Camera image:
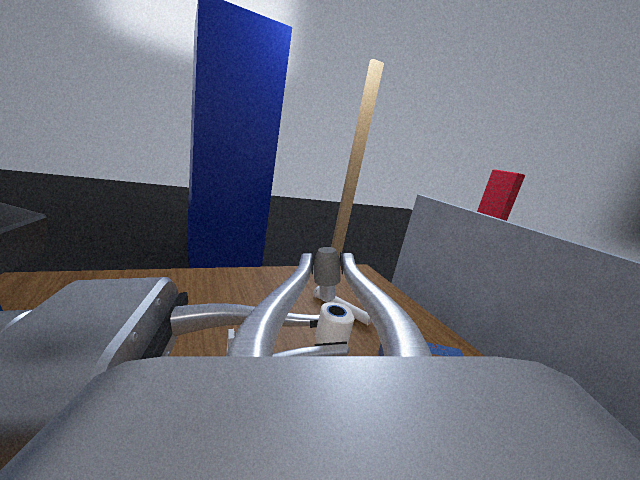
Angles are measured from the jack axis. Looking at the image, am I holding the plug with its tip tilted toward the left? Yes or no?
No
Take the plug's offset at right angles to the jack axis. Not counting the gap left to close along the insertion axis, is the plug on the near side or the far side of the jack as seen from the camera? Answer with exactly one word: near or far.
far
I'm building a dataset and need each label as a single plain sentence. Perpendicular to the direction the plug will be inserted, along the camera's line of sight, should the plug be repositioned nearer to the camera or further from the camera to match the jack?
It should be repositioned nearer to the camera.
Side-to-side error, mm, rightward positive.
-7.8 mm
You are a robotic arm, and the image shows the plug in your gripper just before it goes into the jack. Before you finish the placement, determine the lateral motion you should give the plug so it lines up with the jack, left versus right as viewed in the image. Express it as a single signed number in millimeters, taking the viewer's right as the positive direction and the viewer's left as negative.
+7.8 mm
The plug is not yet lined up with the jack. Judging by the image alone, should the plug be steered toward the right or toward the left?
Toward the right
